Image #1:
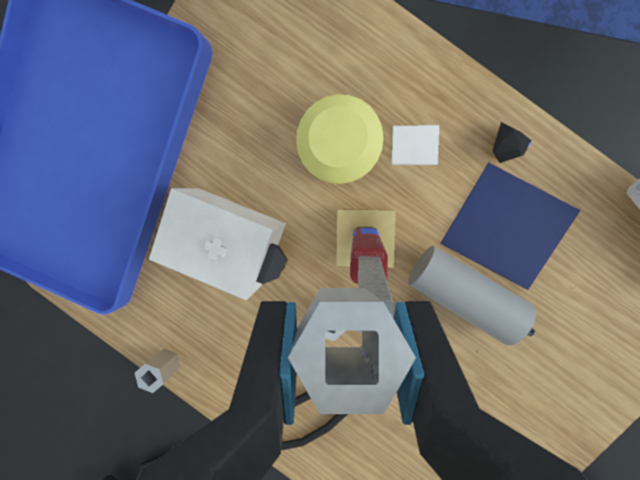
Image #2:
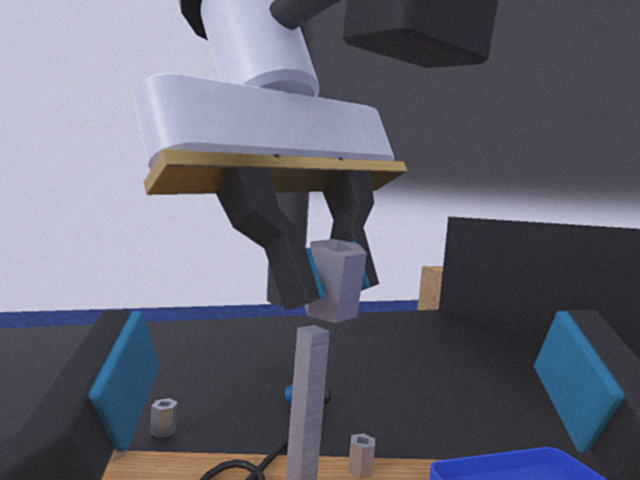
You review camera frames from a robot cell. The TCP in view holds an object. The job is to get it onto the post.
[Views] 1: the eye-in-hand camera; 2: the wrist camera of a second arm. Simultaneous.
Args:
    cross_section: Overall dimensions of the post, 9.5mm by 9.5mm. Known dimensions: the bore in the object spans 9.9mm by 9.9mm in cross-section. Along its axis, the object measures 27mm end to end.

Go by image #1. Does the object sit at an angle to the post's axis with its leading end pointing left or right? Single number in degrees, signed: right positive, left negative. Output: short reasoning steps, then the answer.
Leading end at (342, 327)
20 mm back along its center line: (348, 347)
If it were straight, that would be at (338, 363)
The difference has a component of 10.4 px right
At about 4.93 px/mm, that's 10.4 / 4.93 = 2.1 mm
Its rear end leans asin(2.1 / 20) = 6° that way, so its leading end points left
Final answer: -6

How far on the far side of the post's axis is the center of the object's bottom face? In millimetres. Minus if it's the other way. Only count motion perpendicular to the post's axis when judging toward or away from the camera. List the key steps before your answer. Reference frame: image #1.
Image #1: leading end at (342, 327), post at (375, 317)
Image #2: leading end at (329, 310), post at (313, 329)
Let g be the gap along the axis, d the offset away from image #1's camera, and s the offset to the right in image #1
s ≈ -8.5 mm
In image #1 it looks 1.8 mm out along the axis: 0.34 g + 0.93 d + 0.11 s = 1.8
In image #2 it looks 8.3 mm out along the axis: 0.96 g + 0.2 d - 0.18 s = 8.3
Solving: g = 7.0 mm, d = 0.4 mm
Final answer: 0.4

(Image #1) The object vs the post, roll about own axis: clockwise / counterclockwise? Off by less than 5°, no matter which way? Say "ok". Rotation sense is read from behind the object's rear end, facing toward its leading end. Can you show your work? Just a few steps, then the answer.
Across its leading end, its midline runs from (300, 327) to (385, 327)
Matched to the post, that would run from (300, 326) to (385, 328)
So it's rolled about 1° counterclockwise
Final answer: ok

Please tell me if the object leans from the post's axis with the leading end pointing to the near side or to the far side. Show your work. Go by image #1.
Leading end at (342, 327)
20 mm back along its center line: (348, 347)
If it were straight, that would be at (338, 363)
The difference has a component of 15.8 px to the near side
At about 4.67 px/mm, that's 15.8 / 4.67 = 3.4 mm
Its rear end leans asin(3.4 / 20) = 10° that way, so its leading end points to the far side
Final answer: Far side
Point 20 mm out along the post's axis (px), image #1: (378, 348)
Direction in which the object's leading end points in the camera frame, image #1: [0.00, 0.03, 1.00]
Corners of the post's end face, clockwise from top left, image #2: (296, 327), (315, 325), (330, 331), (311, 334)
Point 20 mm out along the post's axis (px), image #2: (317, 279)
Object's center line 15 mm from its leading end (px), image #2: (334, 276)
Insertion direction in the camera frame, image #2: [-0.08, 0.99, 0.07]
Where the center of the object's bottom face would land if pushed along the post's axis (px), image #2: (328, 326)
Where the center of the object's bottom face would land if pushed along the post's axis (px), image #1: (343, 318)

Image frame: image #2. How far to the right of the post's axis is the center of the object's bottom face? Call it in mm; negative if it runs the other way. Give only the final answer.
5.8
